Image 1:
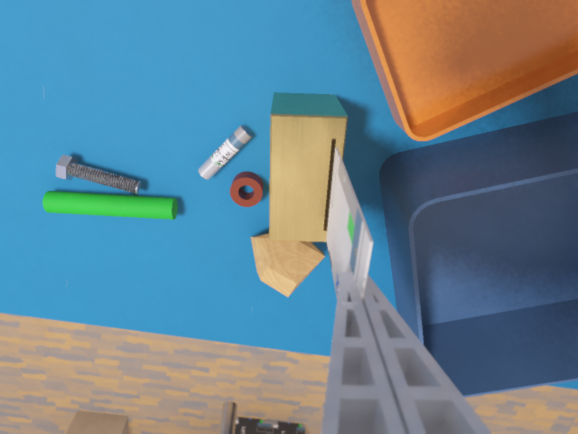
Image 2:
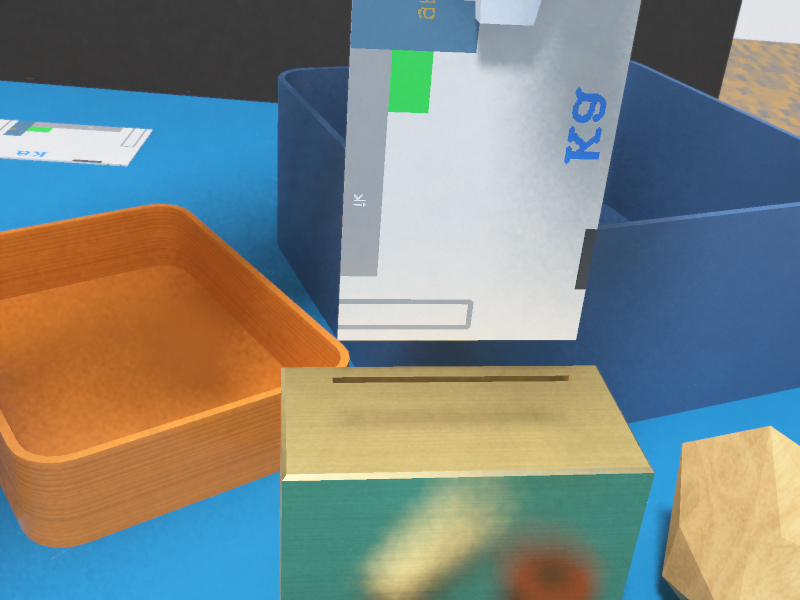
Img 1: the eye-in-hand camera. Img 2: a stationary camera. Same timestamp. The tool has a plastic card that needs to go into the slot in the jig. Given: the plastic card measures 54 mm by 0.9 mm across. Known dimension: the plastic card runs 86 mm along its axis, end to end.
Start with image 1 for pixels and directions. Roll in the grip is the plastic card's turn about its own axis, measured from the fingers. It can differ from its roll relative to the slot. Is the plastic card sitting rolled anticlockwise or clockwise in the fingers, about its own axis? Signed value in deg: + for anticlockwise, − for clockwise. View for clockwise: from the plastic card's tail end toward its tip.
0
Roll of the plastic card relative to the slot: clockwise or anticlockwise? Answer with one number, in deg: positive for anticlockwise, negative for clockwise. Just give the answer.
0
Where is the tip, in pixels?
(331, 196)
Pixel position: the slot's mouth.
(329, 187)
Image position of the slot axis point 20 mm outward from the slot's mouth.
(333, 204)
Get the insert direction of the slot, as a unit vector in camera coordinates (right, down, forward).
[-0.01, -0.48, 0.87]
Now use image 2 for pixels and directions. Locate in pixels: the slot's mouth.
(453, 379)
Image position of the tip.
(458, 339)
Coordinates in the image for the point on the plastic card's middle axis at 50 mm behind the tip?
(484, 123)
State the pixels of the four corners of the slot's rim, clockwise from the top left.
(333, 377), (568, 375), (571, 381), (333, 383)
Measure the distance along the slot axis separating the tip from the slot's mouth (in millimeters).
10.6 mm
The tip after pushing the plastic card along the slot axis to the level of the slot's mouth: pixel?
(453, 379)
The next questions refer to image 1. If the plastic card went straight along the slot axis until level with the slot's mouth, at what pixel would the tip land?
(329, 187)
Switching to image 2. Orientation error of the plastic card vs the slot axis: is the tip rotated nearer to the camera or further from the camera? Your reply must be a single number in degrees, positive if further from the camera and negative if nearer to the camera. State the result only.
0
